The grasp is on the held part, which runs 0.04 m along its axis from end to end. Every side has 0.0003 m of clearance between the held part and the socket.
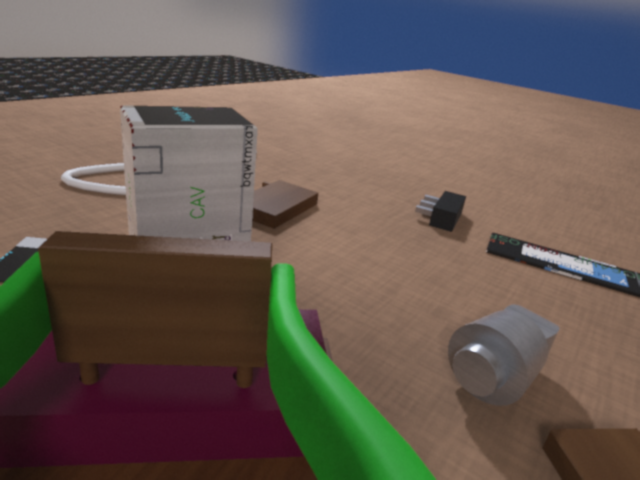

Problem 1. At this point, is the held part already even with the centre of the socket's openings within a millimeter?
yes
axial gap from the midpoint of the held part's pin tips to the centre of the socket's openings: 0.7 mm
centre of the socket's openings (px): (167, 375)

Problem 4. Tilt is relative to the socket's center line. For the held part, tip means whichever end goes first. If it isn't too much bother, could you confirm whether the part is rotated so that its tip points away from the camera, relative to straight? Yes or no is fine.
No

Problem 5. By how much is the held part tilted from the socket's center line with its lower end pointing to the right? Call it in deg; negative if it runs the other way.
0.7

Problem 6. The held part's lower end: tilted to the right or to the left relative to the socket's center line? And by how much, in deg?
right, 0.7 degrees

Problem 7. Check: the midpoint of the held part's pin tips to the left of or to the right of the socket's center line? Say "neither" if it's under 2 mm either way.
neither
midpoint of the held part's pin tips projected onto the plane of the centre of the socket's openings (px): (169, 384)

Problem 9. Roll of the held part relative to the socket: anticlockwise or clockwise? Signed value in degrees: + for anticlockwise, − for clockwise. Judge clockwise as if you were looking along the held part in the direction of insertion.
-3.8

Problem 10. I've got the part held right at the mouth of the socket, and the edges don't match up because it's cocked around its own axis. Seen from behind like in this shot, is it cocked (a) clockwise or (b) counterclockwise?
a

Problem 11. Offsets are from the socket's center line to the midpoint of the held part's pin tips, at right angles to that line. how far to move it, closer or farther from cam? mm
farther, 3.2 mm
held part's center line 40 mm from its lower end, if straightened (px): (164, 248)
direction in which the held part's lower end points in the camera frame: [-0.10, 0.90, 0.41]
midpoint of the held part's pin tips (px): (169, 382)
